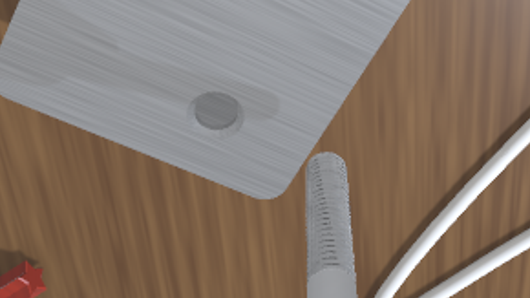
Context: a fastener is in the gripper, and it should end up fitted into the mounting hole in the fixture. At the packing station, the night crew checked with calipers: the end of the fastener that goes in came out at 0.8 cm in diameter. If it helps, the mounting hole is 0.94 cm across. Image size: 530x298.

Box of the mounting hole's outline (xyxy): [193, 97, 237, 134]
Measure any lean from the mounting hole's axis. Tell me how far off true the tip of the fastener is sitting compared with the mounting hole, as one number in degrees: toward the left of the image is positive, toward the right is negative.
-2°
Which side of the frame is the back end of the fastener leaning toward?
Left
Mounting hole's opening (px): (215, 116)
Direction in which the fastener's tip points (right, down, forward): [-0.01, -0.37, 0.93]
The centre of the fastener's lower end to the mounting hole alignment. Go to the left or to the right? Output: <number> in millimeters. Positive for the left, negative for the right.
+23.1
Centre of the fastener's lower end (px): (326, 167)
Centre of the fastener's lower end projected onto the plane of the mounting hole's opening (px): (322, 119)
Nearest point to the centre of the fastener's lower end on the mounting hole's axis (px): (207, 165)
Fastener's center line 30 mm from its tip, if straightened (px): (336, 293)
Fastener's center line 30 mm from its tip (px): (331, 289)
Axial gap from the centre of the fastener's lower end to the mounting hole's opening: 16.2 mm
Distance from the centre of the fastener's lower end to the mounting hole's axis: 23.1 mm
